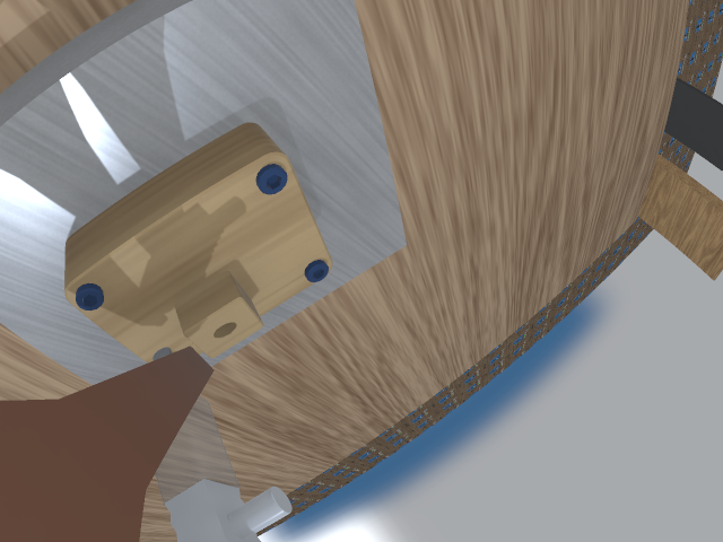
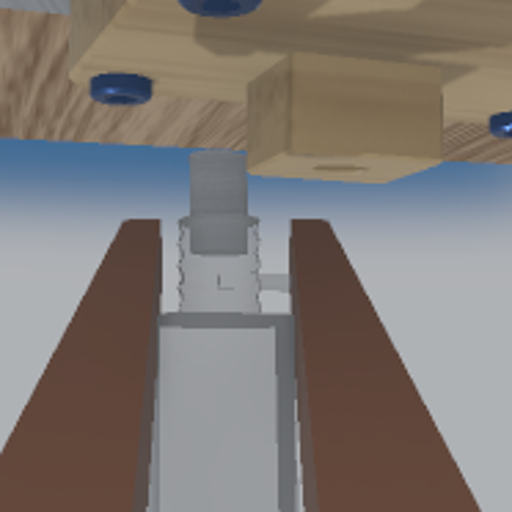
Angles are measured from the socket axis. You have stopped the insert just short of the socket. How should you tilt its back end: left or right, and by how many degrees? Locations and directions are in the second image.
Left, 2°

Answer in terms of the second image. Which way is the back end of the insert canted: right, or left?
It's canted right.

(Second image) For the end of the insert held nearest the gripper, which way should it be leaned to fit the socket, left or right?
left

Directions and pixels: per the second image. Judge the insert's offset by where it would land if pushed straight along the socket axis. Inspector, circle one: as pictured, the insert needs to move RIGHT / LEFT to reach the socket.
Right

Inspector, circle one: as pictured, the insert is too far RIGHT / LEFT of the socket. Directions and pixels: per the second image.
Left

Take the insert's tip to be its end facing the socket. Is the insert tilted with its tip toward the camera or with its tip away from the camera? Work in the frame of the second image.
It's tilted 5° with its tip away from the camera.

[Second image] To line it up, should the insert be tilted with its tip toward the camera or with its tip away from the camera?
Tilt it 5° with its tip toward the camera.

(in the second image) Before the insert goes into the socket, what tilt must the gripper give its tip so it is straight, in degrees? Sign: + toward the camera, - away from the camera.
+5°

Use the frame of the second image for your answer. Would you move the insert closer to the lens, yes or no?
No

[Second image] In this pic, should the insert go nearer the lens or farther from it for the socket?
Farther
